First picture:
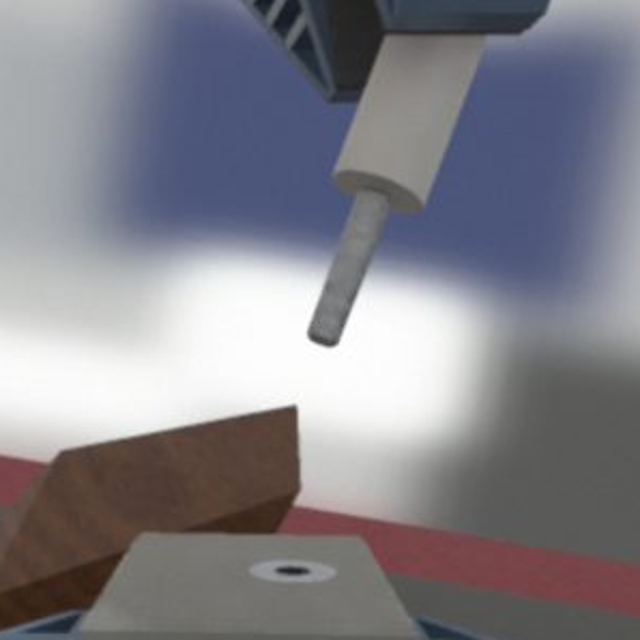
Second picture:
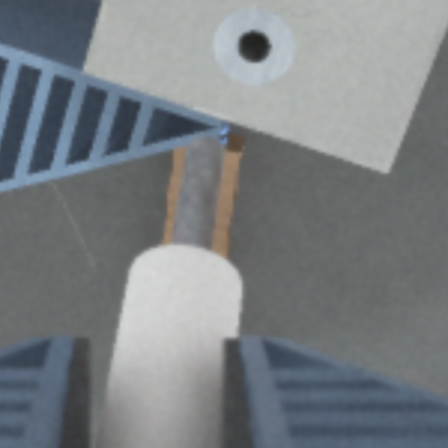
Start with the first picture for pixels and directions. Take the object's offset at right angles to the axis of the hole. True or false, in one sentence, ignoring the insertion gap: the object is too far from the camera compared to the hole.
False, it is not too far from the camera.
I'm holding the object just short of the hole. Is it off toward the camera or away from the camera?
It's off toward the camera.
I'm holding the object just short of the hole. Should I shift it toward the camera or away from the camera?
I should shift it away from the camera.
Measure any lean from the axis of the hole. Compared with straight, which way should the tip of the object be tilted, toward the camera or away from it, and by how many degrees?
Away from the camera, 8.2°
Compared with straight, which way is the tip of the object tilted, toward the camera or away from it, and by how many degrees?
Toward the camera, 8.2°
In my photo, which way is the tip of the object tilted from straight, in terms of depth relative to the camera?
Toward the camera
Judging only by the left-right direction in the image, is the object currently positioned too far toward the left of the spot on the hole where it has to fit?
No
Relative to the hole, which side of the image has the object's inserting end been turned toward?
Left
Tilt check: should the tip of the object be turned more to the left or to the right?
right
